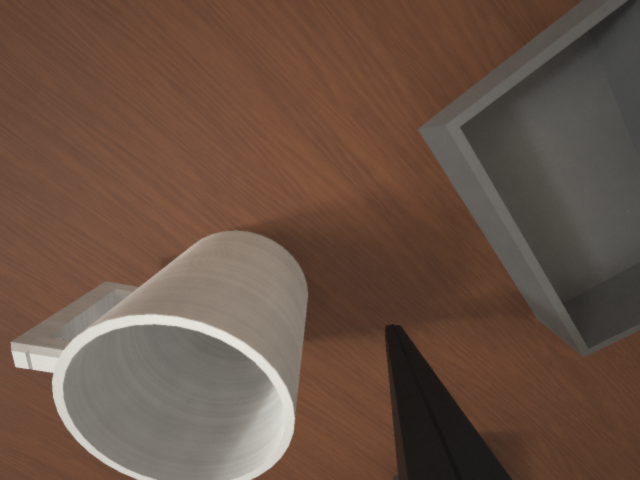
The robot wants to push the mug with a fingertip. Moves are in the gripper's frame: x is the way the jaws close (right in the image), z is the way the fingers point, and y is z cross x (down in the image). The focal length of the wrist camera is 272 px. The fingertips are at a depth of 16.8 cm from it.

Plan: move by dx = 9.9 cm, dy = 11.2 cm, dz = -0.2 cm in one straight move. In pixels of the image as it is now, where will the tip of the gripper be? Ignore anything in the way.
[517, 454]

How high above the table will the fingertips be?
1.1 cm

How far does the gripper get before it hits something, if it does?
All the way

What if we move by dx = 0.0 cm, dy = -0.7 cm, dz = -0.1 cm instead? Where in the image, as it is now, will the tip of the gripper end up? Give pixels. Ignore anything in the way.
[393, 320]

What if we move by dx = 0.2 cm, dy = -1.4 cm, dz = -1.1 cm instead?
[402, 320]
